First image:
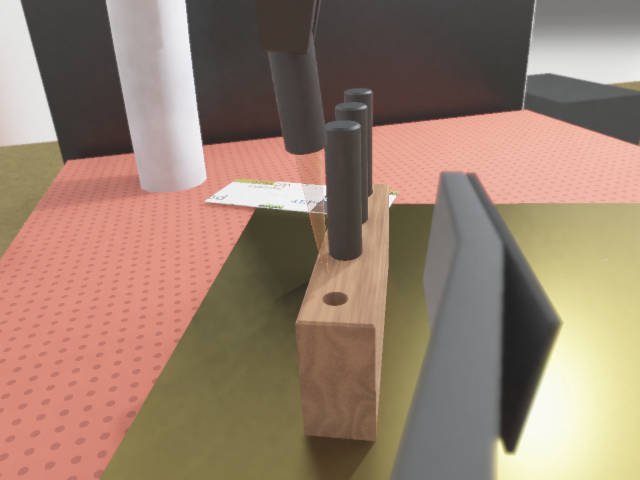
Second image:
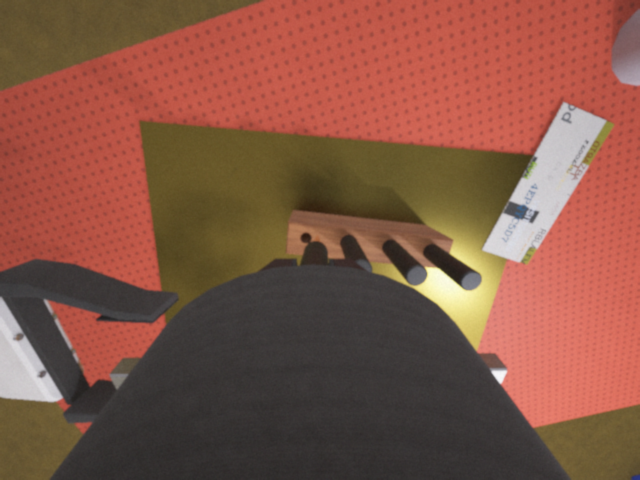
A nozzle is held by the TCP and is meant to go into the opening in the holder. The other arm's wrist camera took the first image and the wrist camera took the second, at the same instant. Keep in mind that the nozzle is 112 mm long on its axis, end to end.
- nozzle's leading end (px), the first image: (325, 271)
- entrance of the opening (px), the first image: (335, 298)
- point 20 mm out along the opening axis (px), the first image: (333, 253)
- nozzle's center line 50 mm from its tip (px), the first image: (307, 154)
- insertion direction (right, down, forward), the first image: [0.05, 0.90, 0.42]
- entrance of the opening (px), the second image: (306, 238)
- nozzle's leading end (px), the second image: (317, 236)
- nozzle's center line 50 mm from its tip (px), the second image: (315, 251)
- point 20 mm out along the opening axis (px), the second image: (305, 245)
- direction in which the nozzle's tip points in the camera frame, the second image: [0.01, -0.21, 0.98]
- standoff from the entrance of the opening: 6.6 mm
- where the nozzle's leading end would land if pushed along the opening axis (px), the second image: (317, 234)
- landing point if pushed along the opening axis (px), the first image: (326, 285)
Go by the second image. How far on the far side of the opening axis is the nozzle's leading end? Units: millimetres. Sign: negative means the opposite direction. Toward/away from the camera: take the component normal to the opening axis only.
-3.9
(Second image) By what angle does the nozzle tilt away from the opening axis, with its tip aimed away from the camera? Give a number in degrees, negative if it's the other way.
5.1
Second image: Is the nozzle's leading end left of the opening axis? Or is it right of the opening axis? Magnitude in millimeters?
right, 9.9 mm
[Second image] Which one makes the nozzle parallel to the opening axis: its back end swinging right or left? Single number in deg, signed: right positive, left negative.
2.3
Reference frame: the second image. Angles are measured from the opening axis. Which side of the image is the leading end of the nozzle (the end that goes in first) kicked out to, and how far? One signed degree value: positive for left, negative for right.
-2.3°
